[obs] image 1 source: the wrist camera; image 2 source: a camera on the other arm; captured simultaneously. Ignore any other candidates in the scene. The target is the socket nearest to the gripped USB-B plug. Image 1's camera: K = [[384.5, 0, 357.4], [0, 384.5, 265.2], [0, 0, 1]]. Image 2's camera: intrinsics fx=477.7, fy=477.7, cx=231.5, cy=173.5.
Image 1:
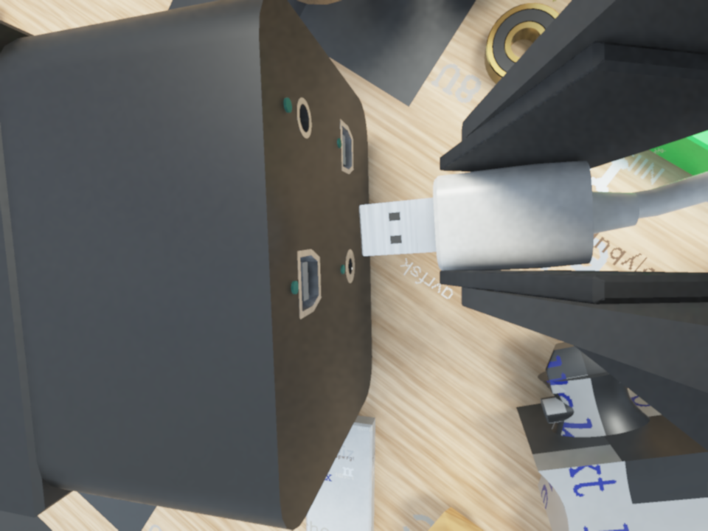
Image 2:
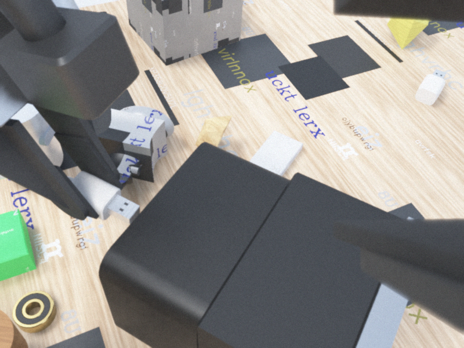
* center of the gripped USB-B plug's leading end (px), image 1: (367, 230)
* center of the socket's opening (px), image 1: (310, 281)
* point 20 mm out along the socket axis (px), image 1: (431, 282)
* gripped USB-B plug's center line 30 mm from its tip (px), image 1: (569, 214)
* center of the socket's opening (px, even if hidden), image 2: (163, 209)
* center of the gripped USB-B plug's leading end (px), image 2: (135, 217)
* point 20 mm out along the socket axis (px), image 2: (126, 190)
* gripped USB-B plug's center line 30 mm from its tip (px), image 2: (78, 187)
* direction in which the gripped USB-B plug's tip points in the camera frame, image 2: [0.89, 0.43, -0.18]
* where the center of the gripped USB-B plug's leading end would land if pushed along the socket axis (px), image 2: (152, 226)
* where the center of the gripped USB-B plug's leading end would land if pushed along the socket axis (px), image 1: (314, 232)
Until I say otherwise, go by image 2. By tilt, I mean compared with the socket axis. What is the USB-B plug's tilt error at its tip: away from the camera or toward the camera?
The tip is off by 6° away from the camera.
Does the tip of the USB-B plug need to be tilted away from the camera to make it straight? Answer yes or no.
no
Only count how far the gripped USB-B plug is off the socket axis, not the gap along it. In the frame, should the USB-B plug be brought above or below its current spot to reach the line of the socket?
Above
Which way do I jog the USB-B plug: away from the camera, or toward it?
away
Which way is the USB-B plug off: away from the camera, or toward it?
toward
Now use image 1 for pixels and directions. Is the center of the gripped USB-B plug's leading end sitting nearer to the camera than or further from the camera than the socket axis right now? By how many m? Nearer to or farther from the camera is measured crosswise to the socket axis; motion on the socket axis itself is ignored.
further, 0.0024 m
